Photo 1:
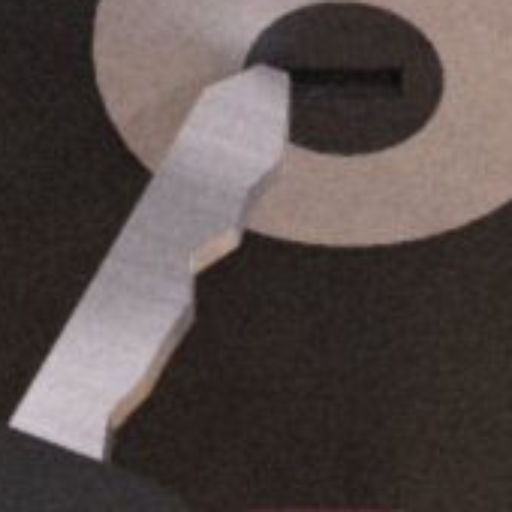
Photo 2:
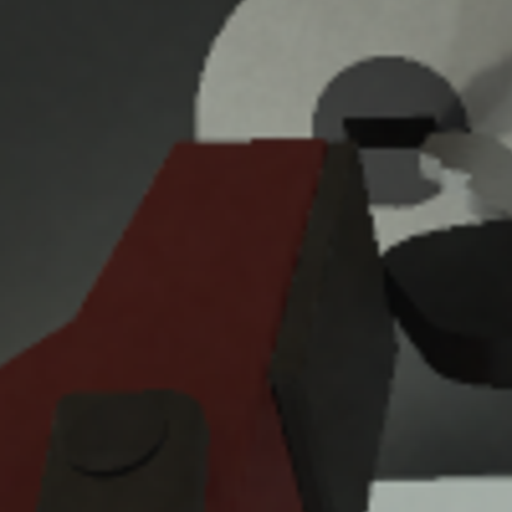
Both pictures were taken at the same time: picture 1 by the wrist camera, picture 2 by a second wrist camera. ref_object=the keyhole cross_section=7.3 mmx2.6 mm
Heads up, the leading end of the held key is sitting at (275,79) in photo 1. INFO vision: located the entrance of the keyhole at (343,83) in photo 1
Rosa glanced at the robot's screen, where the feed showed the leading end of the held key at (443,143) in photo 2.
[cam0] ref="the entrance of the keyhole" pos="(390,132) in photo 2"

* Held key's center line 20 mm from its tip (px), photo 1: (130,337)
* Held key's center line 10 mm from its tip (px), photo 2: (474,171)
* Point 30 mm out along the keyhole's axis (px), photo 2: (299,257)
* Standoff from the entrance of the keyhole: 0.6 mm
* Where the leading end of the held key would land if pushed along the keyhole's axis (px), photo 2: (444,141)
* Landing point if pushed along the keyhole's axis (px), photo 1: (275,72)
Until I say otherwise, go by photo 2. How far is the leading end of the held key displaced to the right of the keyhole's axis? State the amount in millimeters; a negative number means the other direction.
+4.2
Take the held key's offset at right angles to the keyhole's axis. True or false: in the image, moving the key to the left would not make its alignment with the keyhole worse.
True
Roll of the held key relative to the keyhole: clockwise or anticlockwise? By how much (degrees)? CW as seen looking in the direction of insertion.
0°
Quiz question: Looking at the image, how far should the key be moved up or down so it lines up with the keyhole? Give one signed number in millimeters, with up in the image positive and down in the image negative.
+0.7 mm
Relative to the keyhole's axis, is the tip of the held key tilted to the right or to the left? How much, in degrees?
23° left
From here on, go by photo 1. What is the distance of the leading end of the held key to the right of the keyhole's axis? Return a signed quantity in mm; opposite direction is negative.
-4.2
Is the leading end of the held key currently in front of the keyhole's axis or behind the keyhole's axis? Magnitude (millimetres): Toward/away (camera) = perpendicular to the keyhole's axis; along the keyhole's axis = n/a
0.5 mm in front
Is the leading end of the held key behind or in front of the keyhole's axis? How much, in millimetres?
0.5 mm in front
